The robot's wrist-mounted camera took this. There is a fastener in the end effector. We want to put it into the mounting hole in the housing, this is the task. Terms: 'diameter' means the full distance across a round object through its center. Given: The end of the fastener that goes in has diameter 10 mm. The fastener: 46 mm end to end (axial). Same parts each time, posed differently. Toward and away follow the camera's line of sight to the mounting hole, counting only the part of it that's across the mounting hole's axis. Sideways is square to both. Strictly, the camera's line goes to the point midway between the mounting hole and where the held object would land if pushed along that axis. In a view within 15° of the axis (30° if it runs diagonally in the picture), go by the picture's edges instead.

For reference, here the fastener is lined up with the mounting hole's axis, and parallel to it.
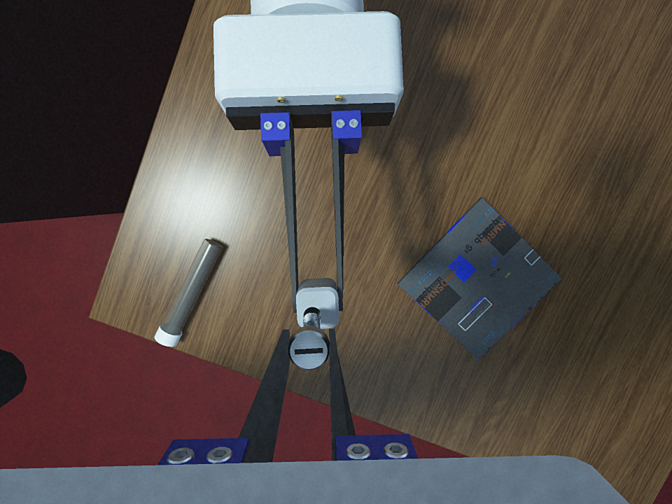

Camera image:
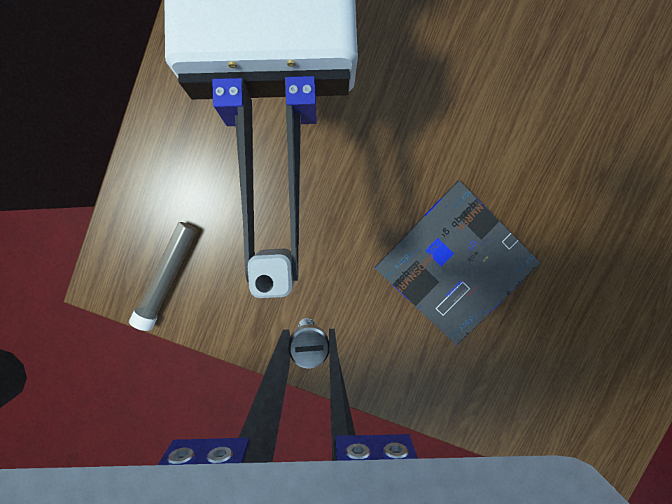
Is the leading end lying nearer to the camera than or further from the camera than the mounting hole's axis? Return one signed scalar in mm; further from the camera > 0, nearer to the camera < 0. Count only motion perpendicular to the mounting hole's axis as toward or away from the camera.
13

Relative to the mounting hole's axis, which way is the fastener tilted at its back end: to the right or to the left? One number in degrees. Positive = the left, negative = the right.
-1.9

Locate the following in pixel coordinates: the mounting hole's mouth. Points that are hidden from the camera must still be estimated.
(264, 283)

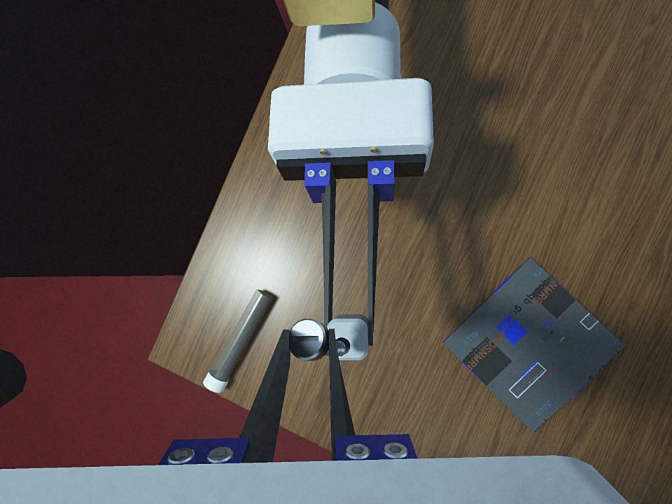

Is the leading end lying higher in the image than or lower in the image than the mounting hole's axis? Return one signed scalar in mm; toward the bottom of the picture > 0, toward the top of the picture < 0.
-2

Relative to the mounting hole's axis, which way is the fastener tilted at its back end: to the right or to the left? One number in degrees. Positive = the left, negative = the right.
12.2

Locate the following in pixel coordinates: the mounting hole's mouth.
(341, 346)

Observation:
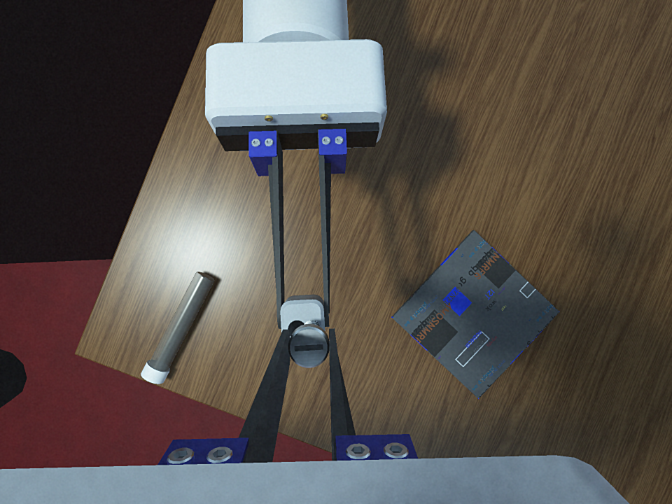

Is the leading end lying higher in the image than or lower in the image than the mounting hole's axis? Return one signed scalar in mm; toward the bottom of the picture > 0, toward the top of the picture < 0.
-1

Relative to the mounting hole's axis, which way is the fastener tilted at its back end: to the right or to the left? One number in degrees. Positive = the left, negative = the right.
0.0

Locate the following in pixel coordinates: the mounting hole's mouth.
(297, 329)

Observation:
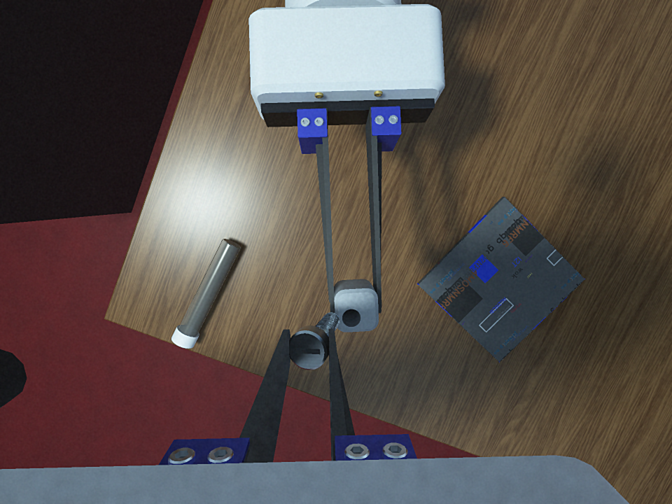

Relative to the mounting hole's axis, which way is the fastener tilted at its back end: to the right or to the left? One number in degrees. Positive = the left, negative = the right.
15.5

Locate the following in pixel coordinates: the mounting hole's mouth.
(351, 318)

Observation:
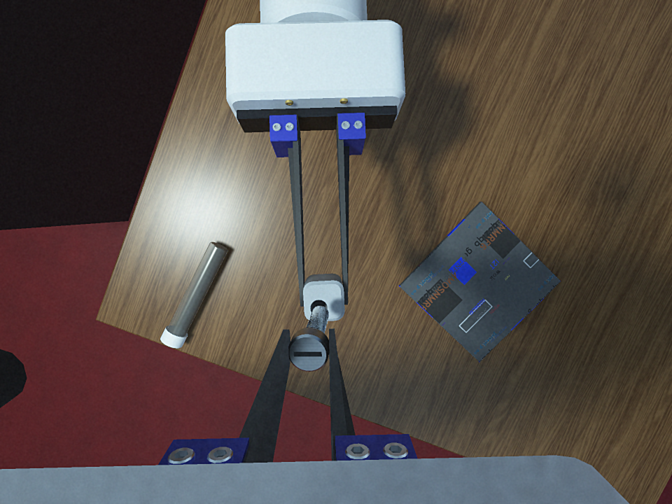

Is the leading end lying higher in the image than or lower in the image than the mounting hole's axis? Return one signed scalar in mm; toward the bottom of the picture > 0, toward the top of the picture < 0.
-2

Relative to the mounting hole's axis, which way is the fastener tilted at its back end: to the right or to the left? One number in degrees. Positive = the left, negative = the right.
6.8

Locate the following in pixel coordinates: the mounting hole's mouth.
(318, 308)

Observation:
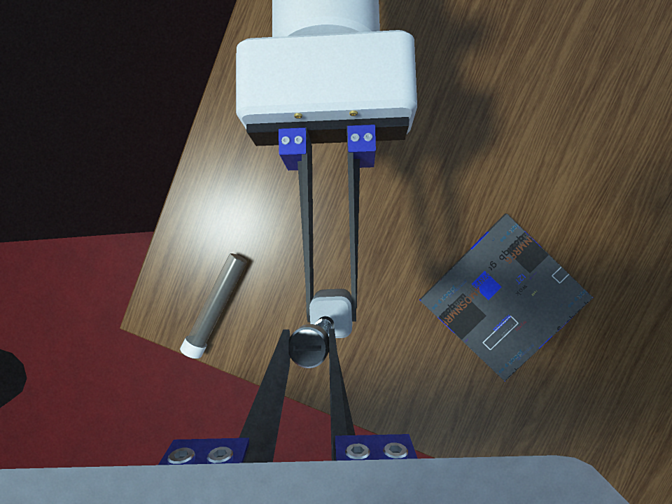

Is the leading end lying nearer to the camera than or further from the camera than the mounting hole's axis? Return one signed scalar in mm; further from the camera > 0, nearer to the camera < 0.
-2

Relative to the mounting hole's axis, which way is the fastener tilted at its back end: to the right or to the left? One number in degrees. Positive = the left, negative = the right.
5.7

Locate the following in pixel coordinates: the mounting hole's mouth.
(325, 324)

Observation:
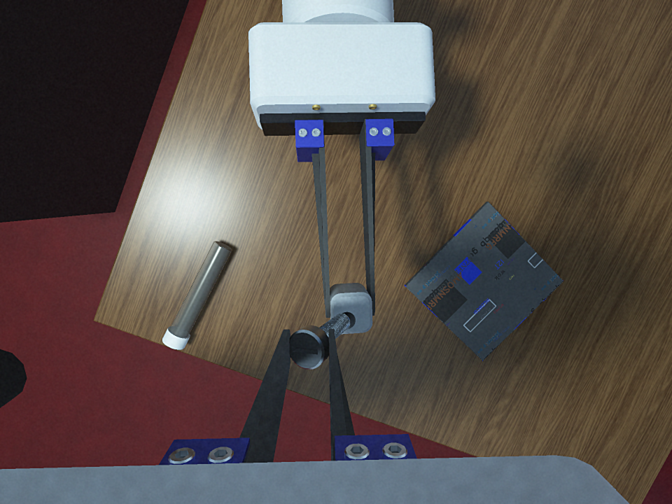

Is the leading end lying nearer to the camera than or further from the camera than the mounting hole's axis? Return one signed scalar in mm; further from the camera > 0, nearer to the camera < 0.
-5

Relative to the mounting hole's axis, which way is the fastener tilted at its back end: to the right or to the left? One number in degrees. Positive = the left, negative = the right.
25.7

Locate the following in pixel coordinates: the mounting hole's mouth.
(346, 320)
